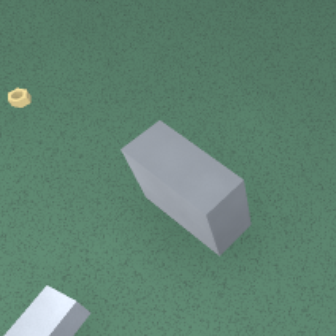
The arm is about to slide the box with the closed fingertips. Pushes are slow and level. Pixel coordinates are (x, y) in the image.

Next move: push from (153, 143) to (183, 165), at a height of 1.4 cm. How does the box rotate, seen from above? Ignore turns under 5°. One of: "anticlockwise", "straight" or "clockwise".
clockwise

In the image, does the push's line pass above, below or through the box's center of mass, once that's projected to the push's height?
Above it

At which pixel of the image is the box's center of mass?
(190, 189)
